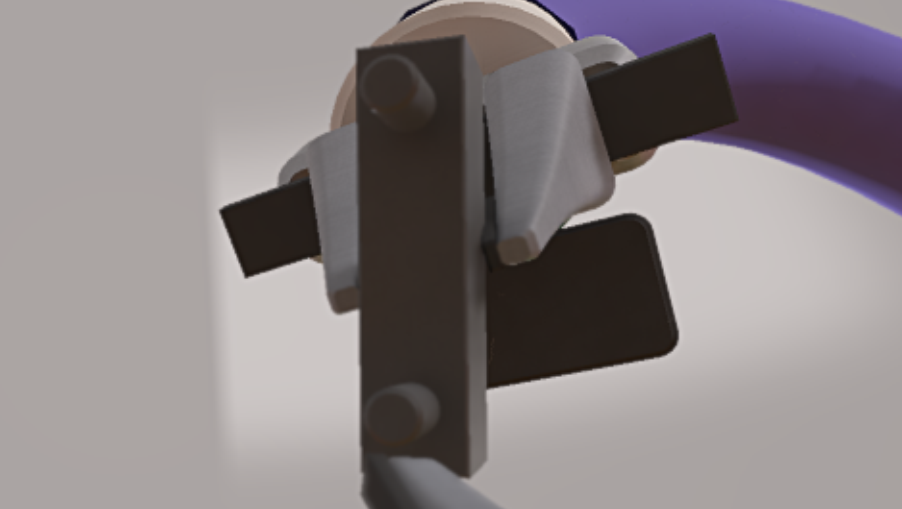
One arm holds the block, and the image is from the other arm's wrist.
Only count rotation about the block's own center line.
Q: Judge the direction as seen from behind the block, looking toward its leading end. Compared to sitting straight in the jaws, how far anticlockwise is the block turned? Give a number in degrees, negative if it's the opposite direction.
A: 15

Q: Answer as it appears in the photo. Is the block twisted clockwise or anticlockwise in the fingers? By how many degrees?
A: clockwise, 15 degrees

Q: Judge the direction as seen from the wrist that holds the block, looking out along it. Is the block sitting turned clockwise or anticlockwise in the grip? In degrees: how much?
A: anticlockwise, 15 degrees
